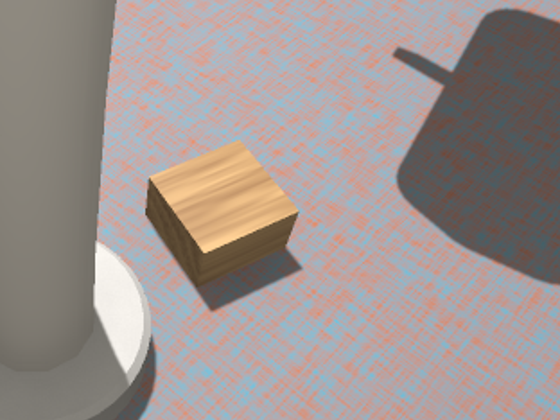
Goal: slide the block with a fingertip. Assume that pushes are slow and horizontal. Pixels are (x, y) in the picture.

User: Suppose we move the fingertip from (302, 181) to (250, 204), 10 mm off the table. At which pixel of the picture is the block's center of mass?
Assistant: (218, 212)

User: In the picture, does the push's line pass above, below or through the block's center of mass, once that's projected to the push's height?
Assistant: Through it

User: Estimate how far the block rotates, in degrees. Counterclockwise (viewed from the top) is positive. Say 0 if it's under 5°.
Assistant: 0
